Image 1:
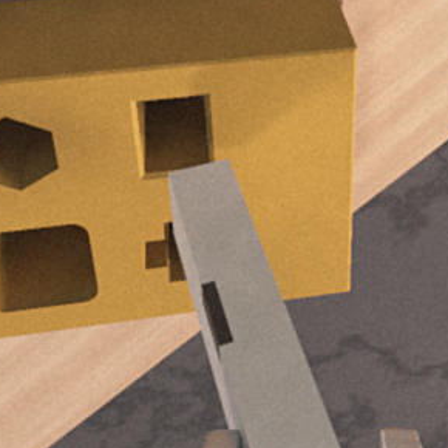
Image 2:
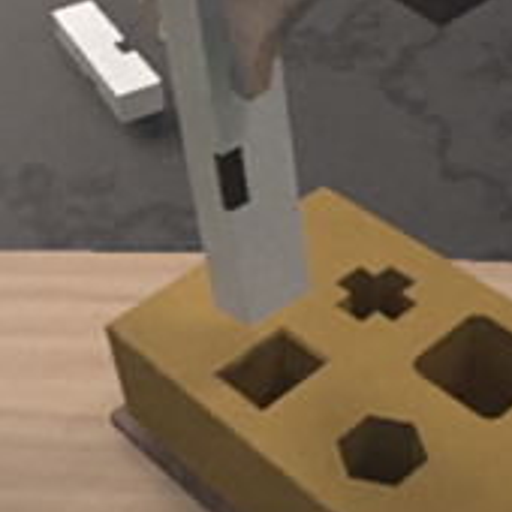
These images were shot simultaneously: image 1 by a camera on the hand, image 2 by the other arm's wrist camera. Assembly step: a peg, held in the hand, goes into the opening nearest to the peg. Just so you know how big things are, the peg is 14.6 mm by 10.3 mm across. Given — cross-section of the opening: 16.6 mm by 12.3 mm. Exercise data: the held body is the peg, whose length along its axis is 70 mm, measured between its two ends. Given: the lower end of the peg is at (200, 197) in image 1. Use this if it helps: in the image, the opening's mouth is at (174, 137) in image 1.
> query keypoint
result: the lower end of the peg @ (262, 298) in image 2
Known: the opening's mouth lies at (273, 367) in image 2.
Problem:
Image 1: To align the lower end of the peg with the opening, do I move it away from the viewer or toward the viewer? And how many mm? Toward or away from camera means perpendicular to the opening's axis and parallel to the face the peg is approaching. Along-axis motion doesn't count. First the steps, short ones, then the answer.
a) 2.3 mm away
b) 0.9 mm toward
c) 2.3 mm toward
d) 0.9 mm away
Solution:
Image 1: tip at (200, 197), opening at (174, 137)
Image 2: tip at (262, 298), opening at (273, 367)
Let g be the gap along the axis, d the offset away from image 1's camera, and s the offset to the right in image 1
s ≈ 4.0 mm
In image 1 it looks 10.3 mm out along the axis: 0.62 g + 0.79 d - 0.02 s = 10.3
In image 2 it looks -0.6 mm across the axis (right is positive): 0.8 d - 0.61 s = -0.6
Solving: g = 13.8 mm, d = 2.3 mm
Final answer: c

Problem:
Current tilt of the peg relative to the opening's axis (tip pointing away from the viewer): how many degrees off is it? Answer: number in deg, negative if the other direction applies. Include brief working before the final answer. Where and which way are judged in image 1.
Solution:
If it were straight, the peg would be seen about 42° from end-on
It's seen about 47° from end-on
Its back end leans 47 - 42 = 5° away from the viewer, so its tip points toward the viewer
Final answer: -5

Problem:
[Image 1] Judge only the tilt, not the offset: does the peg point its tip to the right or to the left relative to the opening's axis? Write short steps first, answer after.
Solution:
Tip at (200, 197)
30 mm back along its center line: (249, 344)
If it were straight, that would be at (213, 342)
The difference has a component of 36.8 px to the right
At about 7.11 px/mm, that's 36.8 / 7.11 = 5.2 mm
Its back end leans asin(5.2 / 30) = 10° that way, so its tip points to the left
Final answer: Left

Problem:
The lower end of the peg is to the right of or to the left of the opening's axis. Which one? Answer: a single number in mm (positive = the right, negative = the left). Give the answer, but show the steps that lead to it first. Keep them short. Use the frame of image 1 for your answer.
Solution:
Tip at (200, 197), opening at (174, 137)
Gap along the axis ≈ 14.0 mm
Pushed straight in, it lands at (196, 145)
Its miss has a component of 21.8 px to the right
Scale that way ≈ 5.5 px/mm
Offset = 21.8 / 5.5 = 4.0 mm
Final answer: 4.0

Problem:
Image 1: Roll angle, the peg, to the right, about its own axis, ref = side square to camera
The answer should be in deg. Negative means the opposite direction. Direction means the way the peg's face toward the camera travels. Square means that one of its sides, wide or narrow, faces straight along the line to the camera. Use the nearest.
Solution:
10

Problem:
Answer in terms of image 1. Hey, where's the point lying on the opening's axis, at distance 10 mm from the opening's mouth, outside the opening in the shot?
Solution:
(175, 173)

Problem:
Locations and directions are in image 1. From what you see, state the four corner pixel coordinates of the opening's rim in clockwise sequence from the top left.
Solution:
(135, 104), (205, 97), (210, 169), (144, 176)

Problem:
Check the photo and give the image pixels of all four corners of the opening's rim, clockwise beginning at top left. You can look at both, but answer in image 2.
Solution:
(219, 374), (283, 329), (327, 361), (262, 409)

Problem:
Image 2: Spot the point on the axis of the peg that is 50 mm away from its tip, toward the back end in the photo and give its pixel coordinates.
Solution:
(221, 40)

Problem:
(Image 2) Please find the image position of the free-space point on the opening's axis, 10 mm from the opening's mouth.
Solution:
(269, 331)

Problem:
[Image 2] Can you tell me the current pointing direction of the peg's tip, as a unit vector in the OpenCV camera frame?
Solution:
[0.09, 0.78, 0.62]

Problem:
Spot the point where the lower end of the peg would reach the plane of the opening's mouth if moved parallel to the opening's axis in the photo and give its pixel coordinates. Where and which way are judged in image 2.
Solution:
(268, 351)

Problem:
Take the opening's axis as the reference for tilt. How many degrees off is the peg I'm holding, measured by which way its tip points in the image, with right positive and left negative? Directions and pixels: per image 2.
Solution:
3°

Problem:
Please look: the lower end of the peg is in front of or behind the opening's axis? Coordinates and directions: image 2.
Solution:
Behind

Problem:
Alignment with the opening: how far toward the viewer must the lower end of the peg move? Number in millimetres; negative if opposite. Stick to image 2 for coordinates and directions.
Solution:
4.5
